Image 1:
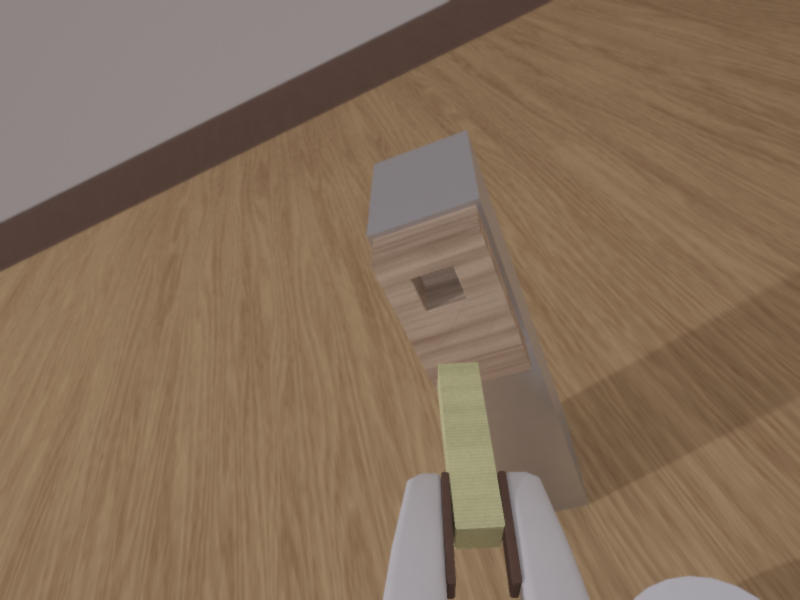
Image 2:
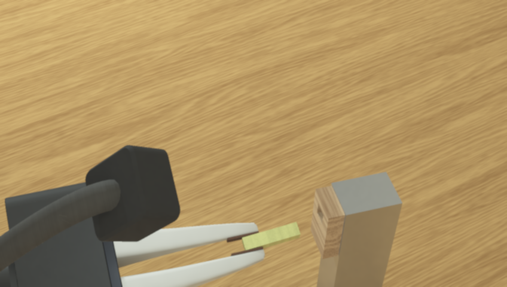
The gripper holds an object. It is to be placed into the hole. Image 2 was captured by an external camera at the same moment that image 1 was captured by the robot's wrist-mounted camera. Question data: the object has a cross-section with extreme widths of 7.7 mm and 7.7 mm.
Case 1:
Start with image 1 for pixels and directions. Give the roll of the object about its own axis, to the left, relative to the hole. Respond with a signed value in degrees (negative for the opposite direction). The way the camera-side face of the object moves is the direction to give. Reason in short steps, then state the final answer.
Across its tip, its midline runs from (437, 376) to (476, 374)
Matched to the hole, that would run from (438, 380) to (475, 369)
So it's rolled about 20° to the right
So: -20
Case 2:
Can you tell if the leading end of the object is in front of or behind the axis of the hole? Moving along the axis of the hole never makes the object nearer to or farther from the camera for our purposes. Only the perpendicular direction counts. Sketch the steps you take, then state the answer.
Image 1: tip at (457, 375), hole at (439, 290)
Image 2: tip at (298, 229), hole at (320, 214)
Let g be the gap along the axis, d the offset away from image 1's camera, and s the offset to the right in image 1
s ≈ 2.2 mm
In image 1 it looks 17.0 mm out along the axis: 0.6 g + 0.8 d - 0.01 s = 17.0
In image 2 it looks 14.3 mm out along the axis: 0.96 g + 0.25 d - 0.09 s = 14.3
Solving: g = 11.9 mm, d = 12.4 mm
So: behind
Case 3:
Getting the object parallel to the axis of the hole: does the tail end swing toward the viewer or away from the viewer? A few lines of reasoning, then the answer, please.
If it were straight, the object would be seen about 45° from end-on
It's seen about 51° from end-on
Its tail end leans 51 - 45 = 6° away from the viewer, so its tip points toward the viewer
So: toward
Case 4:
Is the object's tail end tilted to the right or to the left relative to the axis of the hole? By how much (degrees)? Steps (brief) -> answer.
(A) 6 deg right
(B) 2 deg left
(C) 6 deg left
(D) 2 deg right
Tip at (457, 375)
30 mm back along its center line: (476, 519)
If it were straight, that would be at (468, 510)
The difference has a component of 7.2 px to the right
At about 6.27 px/mm, that's 7.2 / 6.27 = 1.1 mm
Its tail end leans asin(1.1 / 30) = 2° that way, so its tip points to the left
So: D
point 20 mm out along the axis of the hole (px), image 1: (444, 359)
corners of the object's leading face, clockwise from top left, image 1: (437, 363), (477, 361), (475, 386), (437, 388)
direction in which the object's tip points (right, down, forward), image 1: [-0.05, -0.70, 0.71]
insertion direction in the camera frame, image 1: [0.00, -0.63, 0.78]
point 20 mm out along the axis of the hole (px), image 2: (286, 221)
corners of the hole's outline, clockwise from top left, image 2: (318, 203), (323, 215), (321, 224), (316, 213)
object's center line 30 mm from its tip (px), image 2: (248, 244)
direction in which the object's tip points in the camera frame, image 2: [0.96, -0.26, 0.13]
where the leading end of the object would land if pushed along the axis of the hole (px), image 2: (317, 225)
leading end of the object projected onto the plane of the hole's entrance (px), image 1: (453, 335)
